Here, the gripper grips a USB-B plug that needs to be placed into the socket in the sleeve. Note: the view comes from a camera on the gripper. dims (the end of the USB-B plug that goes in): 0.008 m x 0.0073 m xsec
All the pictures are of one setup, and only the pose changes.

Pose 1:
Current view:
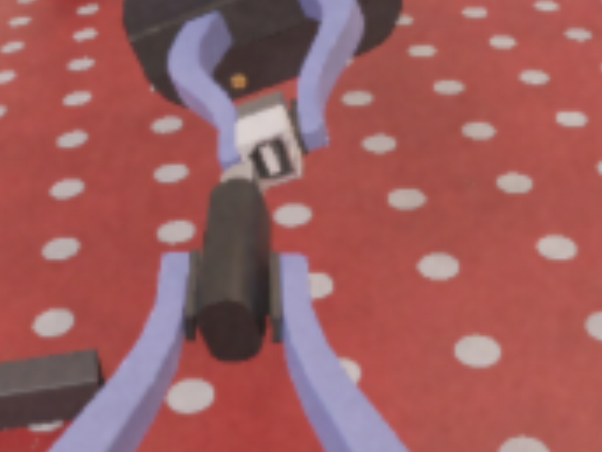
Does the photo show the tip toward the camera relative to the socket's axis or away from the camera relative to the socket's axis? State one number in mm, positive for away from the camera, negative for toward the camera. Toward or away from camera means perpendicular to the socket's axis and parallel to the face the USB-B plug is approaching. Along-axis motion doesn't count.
3.9

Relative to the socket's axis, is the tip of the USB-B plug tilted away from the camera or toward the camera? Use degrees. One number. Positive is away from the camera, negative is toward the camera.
-2

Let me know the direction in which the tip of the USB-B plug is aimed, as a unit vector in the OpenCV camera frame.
[0.07, -0.52, 0.85]

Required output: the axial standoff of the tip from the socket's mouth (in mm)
0.6 mm

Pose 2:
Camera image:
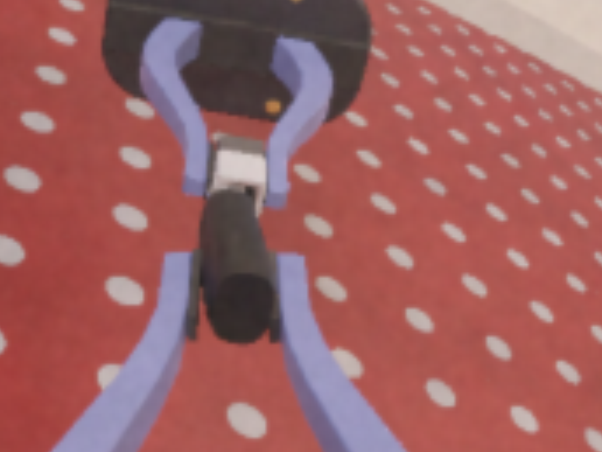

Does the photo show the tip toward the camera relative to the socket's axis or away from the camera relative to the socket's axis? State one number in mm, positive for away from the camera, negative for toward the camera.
-3.2

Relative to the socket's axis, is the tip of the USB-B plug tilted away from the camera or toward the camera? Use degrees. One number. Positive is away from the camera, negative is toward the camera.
9

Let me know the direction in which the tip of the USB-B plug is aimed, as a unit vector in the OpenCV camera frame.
[-0.05, -0.36, 0.93]

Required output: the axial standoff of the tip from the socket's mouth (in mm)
7.3 mm

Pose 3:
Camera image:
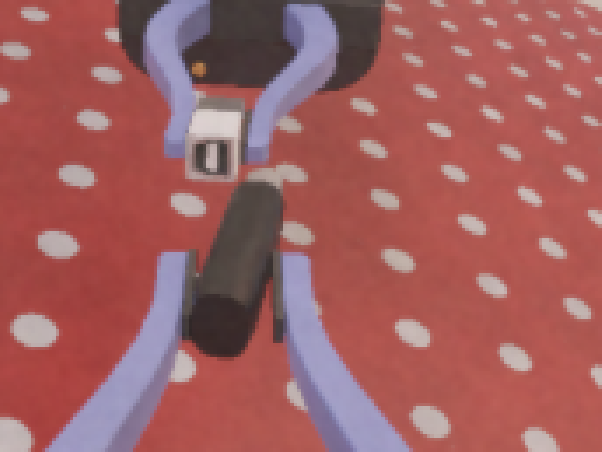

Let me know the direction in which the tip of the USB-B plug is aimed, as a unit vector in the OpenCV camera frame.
[0.20, -0.49, 0.85]

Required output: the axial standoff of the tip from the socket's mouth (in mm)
11.3 mm

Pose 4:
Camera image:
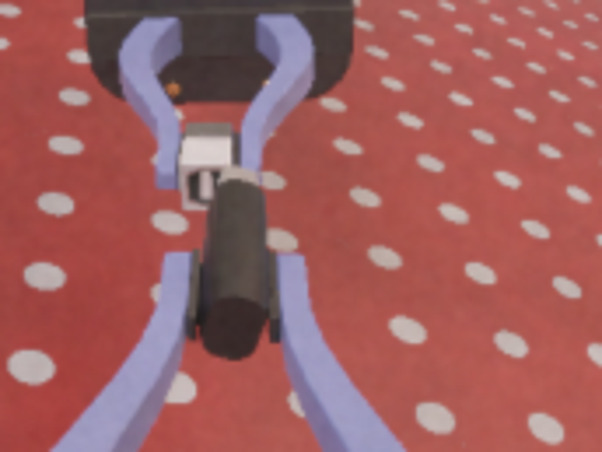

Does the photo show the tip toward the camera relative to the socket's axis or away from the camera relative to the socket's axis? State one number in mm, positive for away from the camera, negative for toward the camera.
-4.0

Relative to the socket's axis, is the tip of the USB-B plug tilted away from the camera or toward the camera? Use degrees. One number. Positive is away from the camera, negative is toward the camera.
0

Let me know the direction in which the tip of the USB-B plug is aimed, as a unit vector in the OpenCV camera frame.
[0.03, -0.50, 0.86]

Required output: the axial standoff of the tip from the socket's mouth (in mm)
5.6 mm

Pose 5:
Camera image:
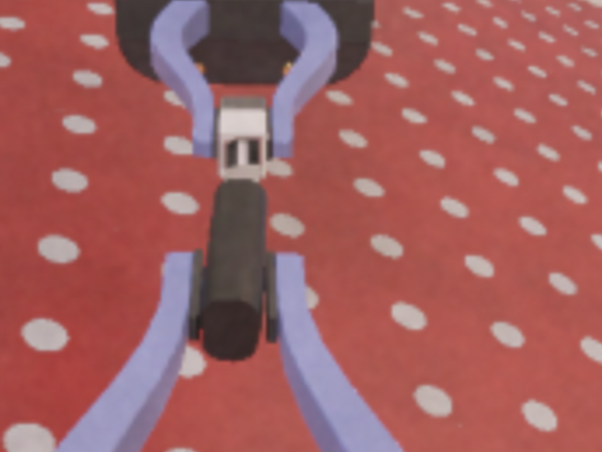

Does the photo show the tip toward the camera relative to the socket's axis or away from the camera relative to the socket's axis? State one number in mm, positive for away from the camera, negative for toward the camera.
-3.1

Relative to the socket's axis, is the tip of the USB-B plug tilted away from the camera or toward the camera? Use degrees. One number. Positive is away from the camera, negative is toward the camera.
-1

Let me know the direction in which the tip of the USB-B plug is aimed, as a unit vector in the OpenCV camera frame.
[0.07, -0.52, 0.85]

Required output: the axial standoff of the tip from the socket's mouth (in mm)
19.7 mm

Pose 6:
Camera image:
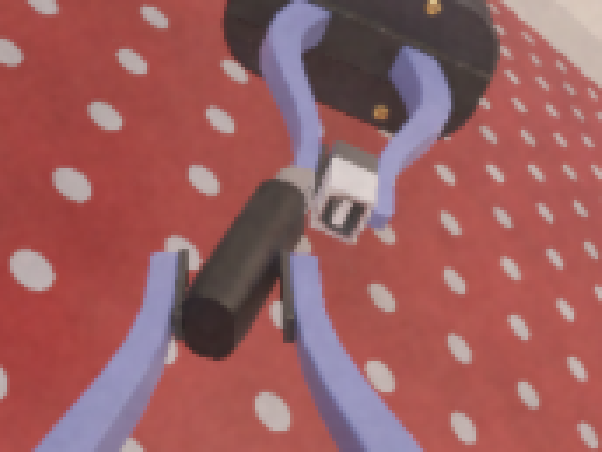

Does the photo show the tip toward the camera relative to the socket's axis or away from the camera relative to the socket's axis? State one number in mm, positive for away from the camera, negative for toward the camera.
-6.6

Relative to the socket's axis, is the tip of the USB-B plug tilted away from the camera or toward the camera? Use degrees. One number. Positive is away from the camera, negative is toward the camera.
-2

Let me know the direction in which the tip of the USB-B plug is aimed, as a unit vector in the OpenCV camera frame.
[0.36, -0.50, 0.79]

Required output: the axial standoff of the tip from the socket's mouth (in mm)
1.6 mm

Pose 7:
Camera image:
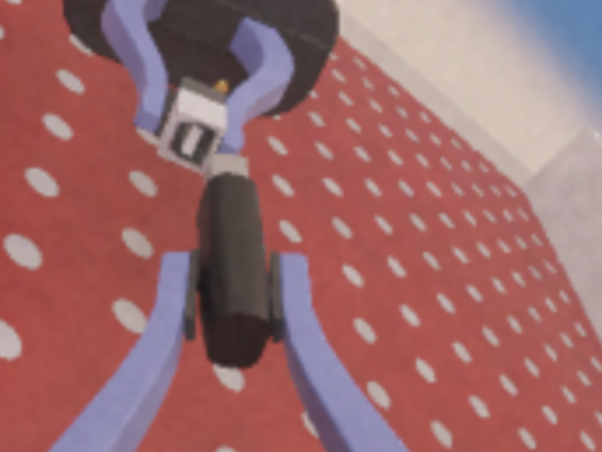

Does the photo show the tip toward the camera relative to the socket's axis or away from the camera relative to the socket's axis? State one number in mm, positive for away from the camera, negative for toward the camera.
4.5

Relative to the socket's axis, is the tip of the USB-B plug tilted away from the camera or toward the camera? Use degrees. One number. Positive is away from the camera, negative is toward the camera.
-9

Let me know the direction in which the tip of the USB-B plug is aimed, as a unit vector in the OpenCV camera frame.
[-0.03, -0.60, 0.80]

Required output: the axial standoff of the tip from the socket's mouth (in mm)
3.2 mm
